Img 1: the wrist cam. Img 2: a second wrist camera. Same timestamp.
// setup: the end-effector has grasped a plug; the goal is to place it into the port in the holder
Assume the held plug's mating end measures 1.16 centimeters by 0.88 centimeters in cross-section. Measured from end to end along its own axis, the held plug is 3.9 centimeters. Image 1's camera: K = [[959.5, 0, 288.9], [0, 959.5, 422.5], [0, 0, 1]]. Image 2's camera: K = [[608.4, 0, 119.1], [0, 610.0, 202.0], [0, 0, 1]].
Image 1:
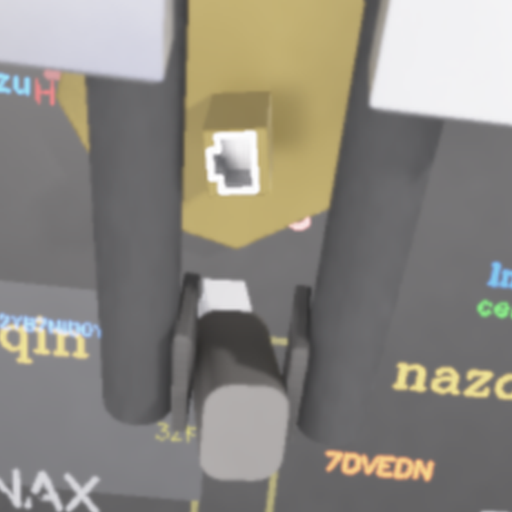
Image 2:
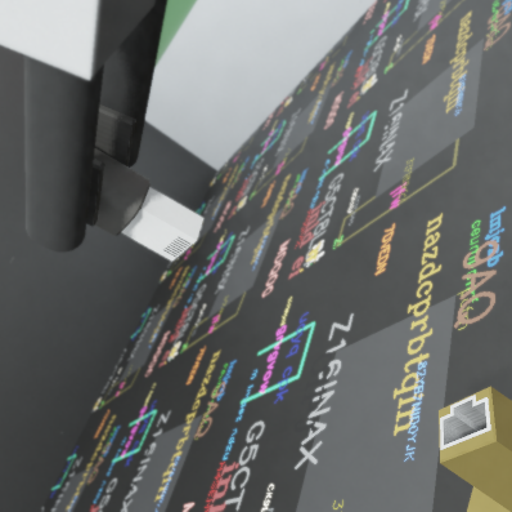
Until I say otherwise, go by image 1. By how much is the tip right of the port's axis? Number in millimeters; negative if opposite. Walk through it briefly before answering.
Tip at (221,312), port at (236,163)
Gap along the axis ≈ 79.5 mm
Pushed straight in, it lands at (242,166)
Its miss has a component of 6.0 px right
Scale that way ≈ 4.22 px/mm
Offset = 6.0 / 4.22 = 1.4 mm
So: 1.4
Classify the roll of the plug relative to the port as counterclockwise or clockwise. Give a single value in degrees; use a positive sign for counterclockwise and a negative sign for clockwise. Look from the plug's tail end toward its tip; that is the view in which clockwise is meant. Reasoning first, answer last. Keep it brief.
Across its tip, its midline runs from (195,310) to (247,313)
Matched to the port, that would run from (195,314) to (247,309)
So it's rolled about 9° clockwise
So: -9
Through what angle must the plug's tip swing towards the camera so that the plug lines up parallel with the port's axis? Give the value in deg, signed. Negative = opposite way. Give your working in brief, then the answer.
Tip at (221,312)
30 mm back along its center line: (237,399)
If it were straight, that would be at (207,404)
The difference has a component of 8.4 px towards the camera
At about 6.02 px/mm, that's 8.4 / 6.02 = 1.4 mm
Its tail end leans asin(1.4 / 30) = 3° that way, so its tip points away from the camera
So: 3
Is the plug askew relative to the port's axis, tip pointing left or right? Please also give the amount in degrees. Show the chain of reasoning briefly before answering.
Tip at (221,312)
30 mm back along its center line: (237,399)
If it were straight, that would be at (207,404)
The difference has a component of 28.5 px right
At about 7.06 px/mm, that's 28.5 / 7.06 = 4.0 mm
Its tail end leans asin(4.0 / 30) = 8° that way, so its tip points left
So: 8° left
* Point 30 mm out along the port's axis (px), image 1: (229,207)
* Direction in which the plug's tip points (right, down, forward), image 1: [-0.14, -0.51, 0.85]
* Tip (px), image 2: (188,240)
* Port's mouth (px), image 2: (464,423)
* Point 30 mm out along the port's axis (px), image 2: (362,353)
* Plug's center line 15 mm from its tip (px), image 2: (133,209)
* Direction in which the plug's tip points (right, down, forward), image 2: [0.86, 0.49, 0.15]
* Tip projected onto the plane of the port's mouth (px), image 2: (462,429)
